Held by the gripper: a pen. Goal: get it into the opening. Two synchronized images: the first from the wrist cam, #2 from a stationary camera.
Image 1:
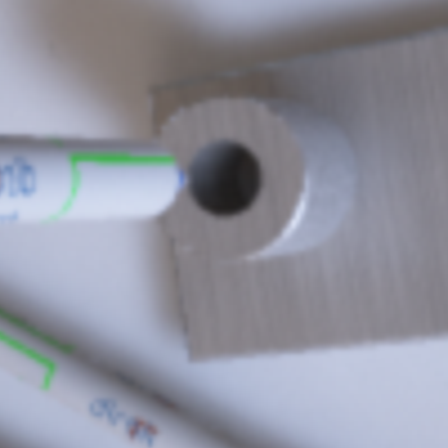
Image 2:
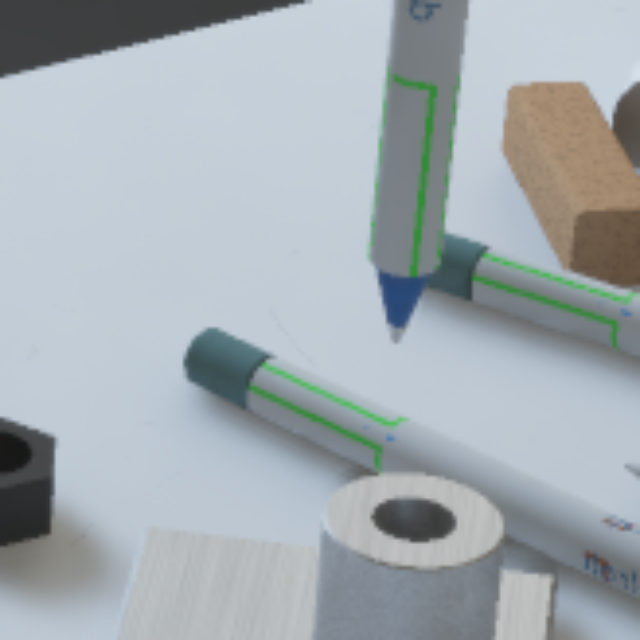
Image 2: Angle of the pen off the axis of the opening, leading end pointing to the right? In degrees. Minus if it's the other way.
-1
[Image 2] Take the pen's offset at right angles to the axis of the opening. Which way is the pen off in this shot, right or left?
It's off to the left.
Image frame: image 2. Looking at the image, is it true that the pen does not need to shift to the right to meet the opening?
No
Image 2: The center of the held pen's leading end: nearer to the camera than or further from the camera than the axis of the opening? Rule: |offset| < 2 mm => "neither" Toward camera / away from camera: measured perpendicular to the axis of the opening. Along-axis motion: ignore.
neither
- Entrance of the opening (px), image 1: [224, 178]
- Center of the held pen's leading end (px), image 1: [183, 178]
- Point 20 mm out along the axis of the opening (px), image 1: [169, 180]
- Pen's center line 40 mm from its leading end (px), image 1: [35, 178]
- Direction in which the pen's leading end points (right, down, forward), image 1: [0.59, 0.00, 0.81]
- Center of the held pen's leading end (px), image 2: [395, 342]
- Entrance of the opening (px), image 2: [414, 519]
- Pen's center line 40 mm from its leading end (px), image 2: [424, 66]
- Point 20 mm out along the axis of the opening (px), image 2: [426, 388]
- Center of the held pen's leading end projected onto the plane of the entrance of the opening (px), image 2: [380, 513]
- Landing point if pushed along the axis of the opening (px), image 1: [254, 176]
